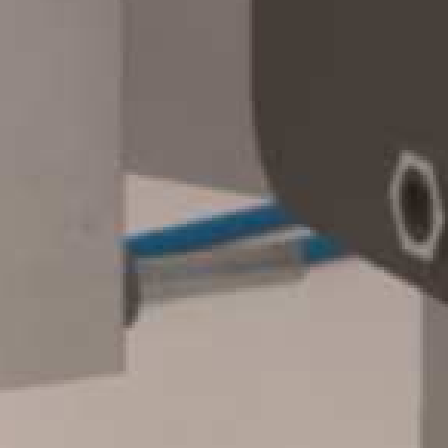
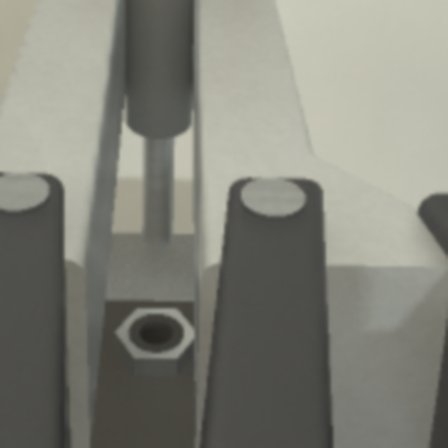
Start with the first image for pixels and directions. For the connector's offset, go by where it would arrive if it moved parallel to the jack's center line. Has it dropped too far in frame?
Yes
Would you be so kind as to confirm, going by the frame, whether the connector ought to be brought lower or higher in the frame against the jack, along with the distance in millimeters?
Higher, 3.8 mm
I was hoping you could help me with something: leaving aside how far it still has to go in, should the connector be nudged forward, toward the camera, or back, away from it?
forward
